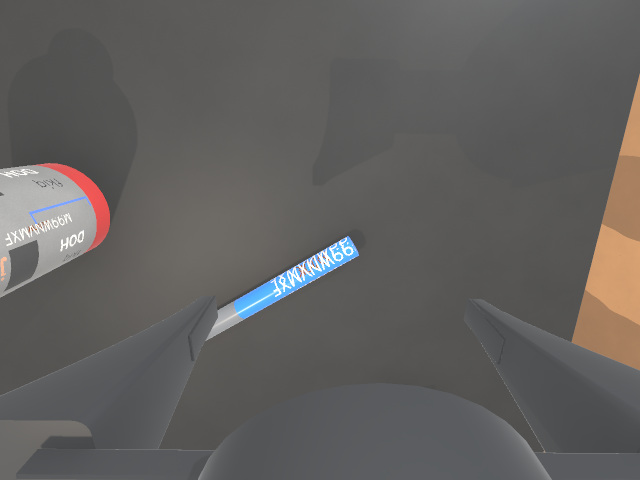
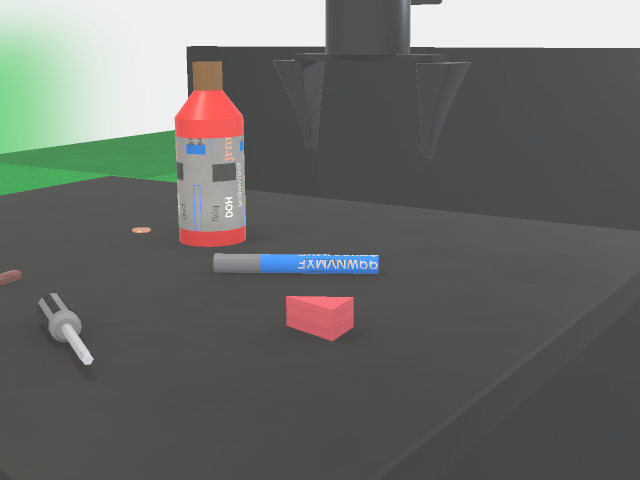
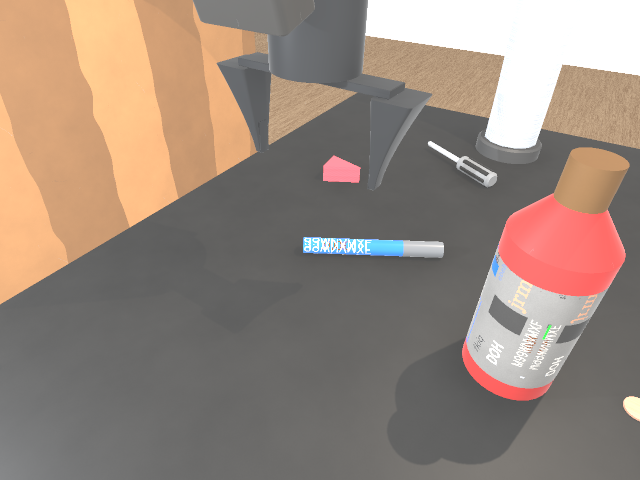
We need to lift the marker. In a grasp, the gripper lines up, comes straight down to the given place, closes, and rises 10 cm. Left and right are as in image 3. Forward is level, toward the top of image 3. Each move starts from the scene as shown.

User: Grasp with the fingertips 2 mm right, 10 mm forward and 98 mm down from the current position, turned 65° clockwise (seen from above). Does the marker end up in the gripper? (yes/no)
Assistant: yes

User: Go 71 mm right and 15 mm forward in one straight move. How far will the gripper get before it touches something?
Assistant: All the way

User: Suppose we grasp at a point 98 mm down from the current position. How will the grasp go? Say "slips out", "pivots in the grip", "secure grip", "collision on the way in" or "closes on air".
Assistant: slips out

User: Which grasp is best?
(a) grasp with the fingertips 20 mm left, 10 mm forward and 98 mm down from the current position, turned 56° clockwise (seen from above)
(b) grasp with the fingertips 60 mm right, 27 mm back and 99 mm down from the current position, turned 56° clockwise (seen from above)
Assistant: (b)

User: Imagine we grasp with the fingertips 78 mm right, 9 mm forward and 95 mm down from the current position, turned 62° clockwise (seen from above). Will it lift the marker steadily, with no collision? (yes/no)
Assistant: yes

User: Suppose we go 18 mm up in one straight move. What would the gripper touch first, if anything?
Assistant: Nothing

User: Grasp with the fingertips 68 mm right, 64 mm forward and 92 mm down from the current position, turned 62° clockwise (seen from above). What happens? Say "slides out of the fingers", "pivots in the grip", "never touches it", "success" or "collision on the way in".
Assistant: collision on the way in

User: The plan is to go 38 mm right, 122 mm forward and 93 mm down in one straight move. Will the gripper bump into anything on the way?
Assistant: No.

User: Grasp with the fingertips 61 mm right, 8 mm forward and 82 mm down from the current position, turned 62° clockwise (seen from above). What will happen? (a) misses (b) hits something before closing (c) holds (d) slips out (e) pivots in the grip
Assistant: a
